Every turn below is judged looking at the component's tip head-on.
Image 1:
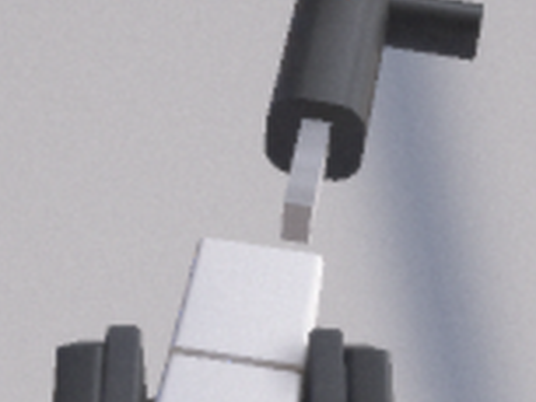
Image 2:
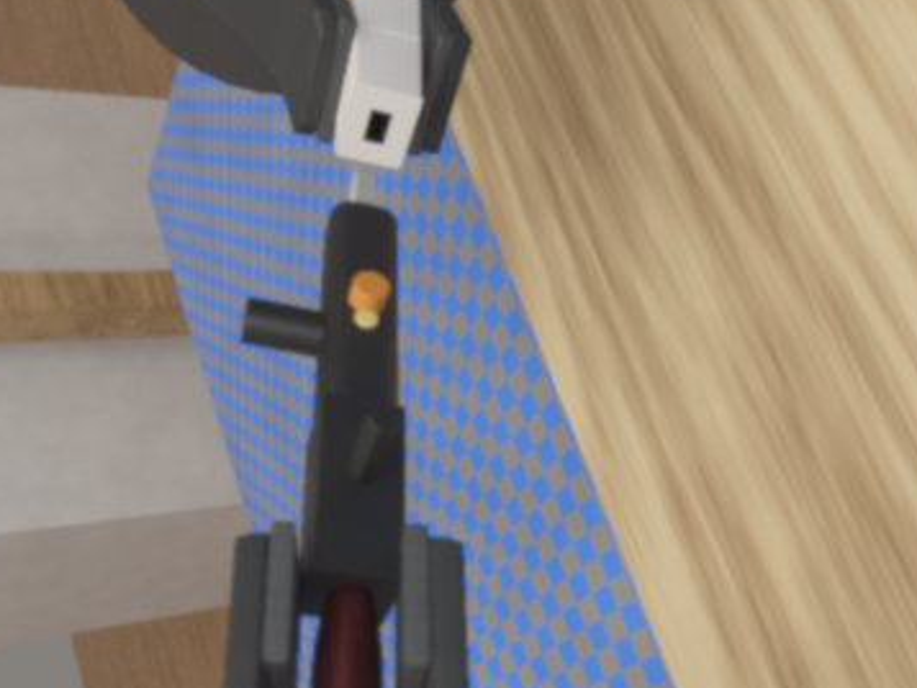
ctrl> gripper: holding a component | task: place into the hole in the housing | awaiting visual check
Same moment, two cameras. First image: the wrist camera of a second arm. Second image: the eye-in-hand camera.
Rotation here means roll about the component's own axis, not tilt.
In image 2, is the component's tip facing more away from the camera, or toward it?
away

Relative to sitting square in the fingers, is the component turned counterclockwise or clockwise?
counterclockwise
